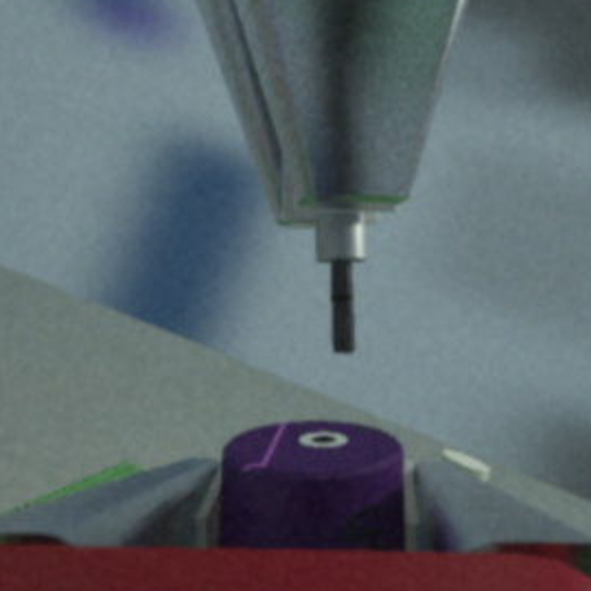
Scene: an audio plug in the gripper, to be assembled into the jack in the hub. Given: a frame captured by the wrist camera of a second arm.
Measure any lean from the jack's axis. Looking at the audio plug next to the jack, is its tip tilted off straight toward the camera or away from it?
Its tip is tilted off toward the camera.
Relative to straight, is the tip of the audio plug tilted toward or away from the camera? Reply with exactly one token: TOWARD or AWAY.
TOWARD
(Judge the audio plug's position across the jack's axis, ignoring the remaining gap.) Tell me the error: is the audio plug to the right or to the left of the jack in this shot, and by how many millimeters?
To the right, 2.9 millimeters
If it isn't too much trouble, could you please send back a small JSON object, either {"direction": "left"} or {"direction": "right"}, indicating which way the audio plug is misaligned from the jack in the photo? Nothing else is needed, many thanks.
{"direction": "right"}
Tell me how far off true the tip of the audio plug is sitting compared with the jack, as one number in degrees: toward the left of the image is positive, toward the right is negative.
-2.5°
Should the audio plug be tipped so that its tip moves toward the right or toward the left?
Its tip should move toward the left.
